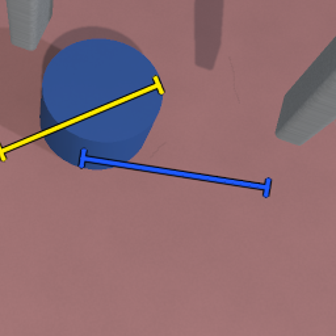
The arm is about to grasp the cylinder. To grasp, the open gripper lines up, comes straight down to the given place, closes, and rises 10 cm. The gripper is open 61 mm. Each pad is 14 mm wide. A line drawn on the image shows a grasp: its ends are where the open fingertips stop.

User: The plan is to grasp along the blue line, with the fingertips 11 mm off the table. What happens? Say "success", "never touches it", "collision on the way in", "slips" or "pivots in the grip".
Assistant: collision on the way in
